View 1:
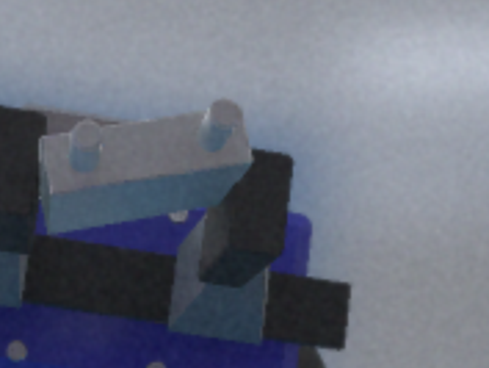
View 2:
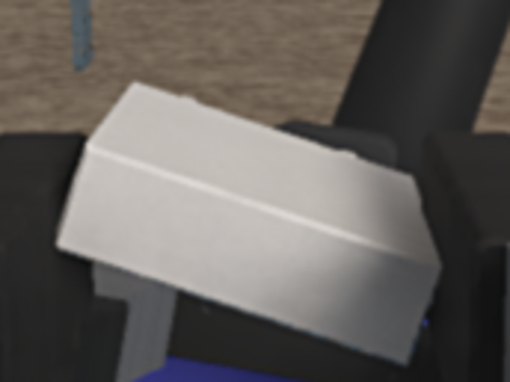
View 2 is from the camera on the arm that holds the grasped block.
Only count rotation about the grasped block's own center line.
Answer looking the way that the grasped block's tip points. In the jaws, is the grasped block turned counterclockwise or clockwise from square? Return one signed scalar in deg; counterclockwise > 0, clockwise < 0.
-19
